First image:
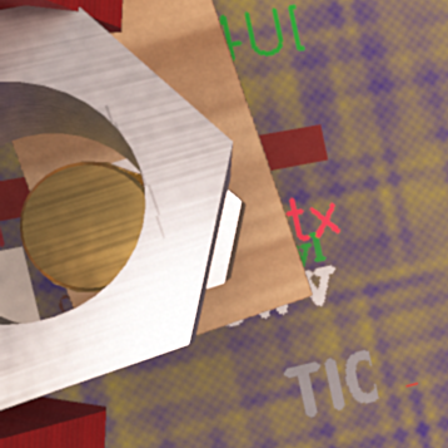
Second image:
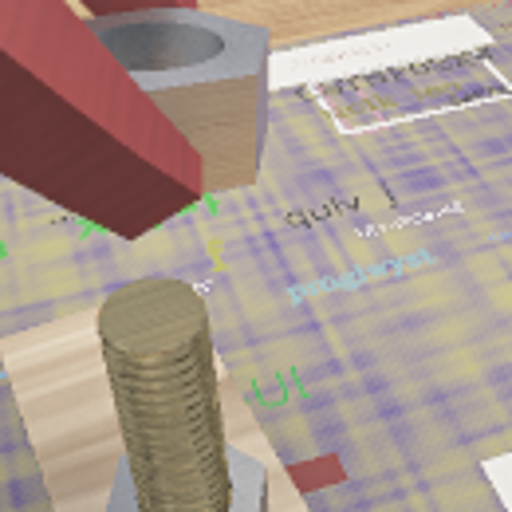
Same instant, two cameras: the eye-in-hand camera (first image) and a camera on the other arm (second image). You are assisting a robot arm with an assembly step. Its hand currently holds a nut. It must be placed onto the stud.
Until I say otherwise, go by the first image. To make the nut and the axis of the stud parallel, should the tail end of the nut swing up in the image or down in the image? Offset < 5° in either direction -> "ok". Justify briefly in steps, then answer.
Leading end at (56, 229)
10 mm back along its center line: (26, 209)
If it were straight, that would be at (10, 229)
The difference has a component of 19.2 px up in the image
At about 14.11 px/mm, that's 19.2 / 14.11 = 1.4 mm
Its tail end leans asin(1.4 / 10) = 8° that way, so its leading end points down in the image
Final answer: Down

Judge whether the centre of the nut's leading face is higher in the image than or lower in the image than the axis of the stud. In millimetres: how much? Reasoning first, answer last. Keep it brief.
Leading end at (56, 229), stud at (89, 226)
Gap along the axis ≈ 26.7 mm
Pushed straight on, it lands at (128, 229)
Its miss has a component of 2.4 px down in the image
Scale that way ≈ 8.44 px/mm
Offset = 2.4 / 8.44 = 0.3 mm
Final answer: 0.3 mm lower
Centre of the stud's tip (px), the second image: (150, 311)
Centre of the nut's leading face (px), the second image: (156, 150)
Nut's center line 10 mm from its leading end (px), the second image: (154, 73)
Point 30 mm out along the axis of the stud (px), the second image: (117, 130)
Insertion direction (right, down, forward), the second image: [0.13, 0.77, 0.62]
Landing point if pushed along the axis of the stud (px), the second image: (181, 309)
